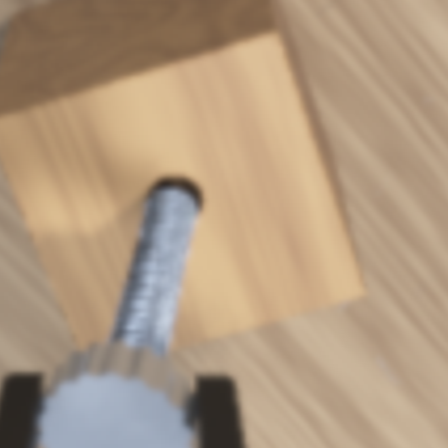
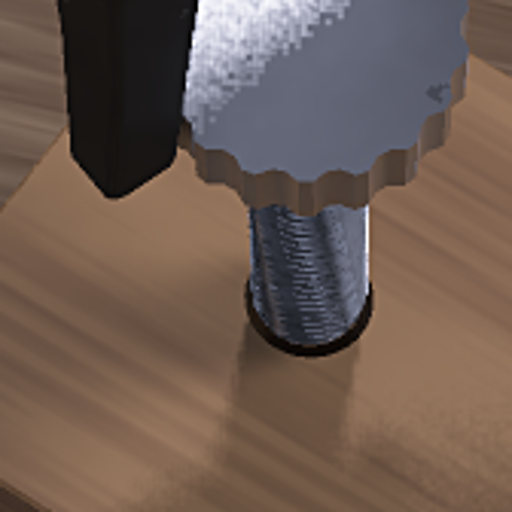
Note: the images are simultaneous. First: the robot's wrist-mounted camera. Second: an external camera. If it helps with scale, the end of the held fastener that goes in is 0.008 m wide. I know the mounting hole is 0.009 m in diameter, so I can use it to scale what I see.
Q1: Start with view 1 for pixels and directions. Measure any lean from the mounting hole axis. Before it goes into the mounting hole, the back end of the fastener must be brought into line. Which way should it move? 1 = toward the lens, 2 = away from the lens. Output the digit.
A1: 1
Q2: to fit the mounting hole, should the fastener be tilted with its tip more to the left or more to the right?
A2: left
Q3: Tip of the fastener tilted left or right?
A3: Right
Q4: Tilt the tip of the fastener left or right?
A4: Left
